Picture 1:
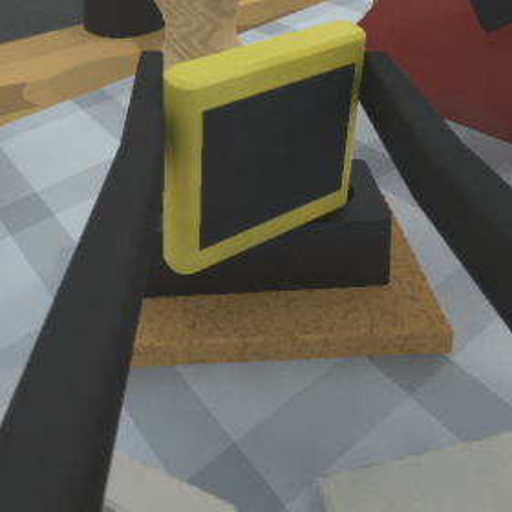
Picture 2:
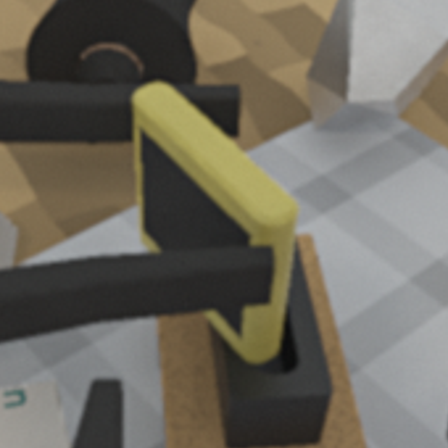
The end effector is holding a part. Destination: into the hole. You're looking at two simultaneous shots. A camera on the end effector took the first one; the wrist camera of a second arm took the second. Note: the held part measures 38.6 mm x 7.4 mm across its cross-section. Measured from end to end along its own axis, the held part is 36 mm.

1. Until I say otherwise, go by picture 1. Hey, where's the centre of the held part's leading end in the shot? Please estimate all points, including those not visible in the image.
(259, 228)

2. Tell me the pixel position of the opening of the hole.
(251, 194)

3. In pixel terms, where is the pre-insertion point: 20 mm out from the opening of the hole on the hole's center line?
(247, 106)

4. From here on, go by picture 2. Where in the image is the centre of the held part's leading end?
(205, 291)

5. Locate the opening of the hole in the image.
(263, 293)

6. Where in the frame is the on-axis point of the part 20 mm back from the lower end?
(208, 217)

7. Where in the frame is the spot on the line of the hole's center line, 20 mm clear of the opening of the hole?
(272, 213)

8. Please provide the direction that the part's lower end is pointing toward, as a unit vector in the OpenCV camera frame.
[0.04, 0.66, 0.75]

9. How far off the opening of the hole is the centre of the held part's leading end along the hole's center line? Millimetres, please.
1.3 mm

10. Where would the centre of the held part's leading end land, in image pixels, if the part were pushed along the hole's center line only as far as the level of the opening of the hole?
(205, 296)

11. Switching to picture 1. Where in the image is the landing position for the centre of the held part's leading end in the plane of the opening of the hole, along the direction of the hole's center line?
(260, 234)

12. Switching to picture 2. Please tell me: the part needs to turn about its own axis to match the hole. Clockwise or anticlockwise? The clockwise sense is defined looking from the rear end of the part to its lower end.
clockwise

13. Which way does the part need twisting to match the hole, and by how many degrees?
Clockwise, 30°

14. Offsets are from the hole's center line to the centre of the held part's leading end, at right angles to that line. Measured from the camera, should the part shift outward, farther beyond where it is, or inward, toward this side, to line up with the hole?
Outward

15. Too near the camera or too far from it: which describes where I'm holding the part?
Too near the camera.

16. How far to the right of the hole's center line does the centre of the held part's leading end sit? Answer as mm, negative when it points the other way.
-10.9

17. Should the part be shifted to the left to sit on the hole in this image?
No

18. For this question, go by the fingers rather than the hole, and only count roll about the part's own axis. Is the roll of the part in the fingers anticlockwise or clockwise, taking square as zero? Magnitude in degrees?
anticlockwise, 30°

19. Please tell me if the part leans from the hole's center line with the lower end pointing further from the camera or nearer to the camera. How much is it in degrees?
further, 5°

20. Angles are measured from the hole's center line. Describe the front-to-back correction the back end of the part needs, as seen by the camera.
Leaning away from the camera
